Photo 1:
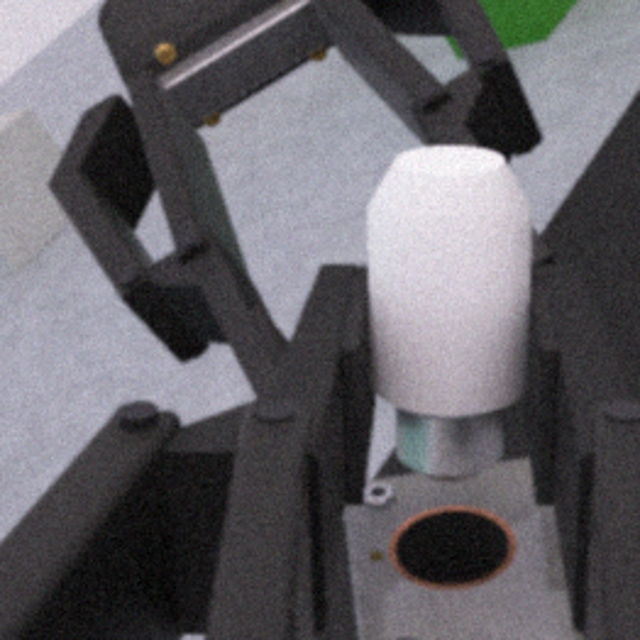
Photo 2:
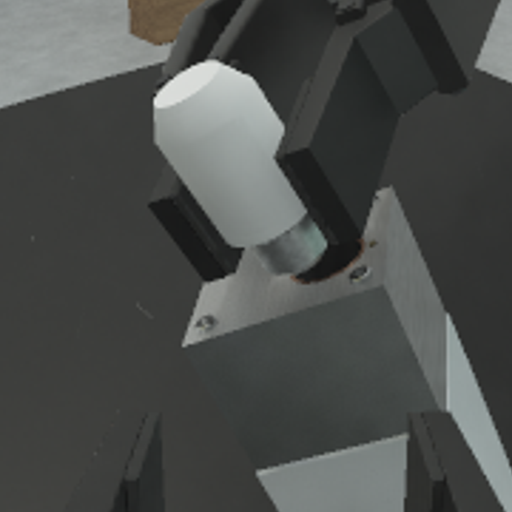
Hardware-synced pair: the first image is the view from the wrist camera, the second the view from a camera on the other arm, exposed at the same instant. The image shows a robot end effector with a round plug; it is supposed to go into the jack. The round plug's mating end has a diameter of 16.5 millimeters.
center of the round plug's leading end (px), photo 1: (449, 462)
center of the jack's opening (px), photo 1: (452, 546)
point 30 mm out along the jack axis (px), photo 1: (441, 376)
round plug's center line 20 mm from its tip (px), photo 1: (449, 343)
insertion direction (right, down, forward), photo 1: [0.05, 0.88, 0.47]
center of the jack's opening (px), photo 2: (327, 258)
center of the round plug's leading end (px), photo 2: (302, 257)
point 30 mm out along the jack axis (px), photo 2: (272, 149)
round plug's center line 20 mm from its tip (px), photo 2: (256, 188)
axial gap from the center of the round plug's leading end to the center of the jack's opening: 7.7 mm
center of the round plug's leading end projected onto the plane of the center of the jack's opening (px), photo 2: (316, 284)
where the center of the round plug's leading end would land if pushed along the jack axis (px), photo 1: (452, 502)
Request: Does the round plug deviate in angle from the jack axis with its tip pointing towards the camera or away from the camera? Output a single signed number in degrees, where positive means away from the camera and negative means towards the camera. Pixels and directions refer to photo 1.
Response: -6.6
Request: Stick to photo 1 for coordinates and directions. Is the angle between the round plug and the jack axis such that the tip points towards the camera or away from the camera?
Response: towards
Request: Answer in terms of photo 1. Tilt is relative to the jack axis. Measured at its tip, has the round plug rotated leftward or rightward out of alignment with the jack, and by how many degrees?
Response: Leftward, 3.2°
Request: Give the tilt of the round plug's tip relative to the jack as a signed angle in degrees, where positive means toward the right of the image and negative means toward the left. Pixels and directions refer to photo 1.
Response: -3.2°
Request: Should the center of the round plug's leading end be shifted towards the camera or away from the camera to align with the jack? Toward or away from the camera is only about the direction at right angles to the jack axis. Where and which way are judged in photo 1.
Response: towards
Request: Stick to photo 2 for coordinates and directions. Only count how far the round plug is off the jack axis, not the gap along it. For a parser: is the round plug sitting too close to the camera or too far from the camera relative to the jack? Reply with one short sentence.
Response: It is too close to the camera.
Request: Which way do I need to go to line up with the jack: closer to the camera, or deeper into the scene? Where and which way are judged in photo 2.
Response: Deeper into the scene.
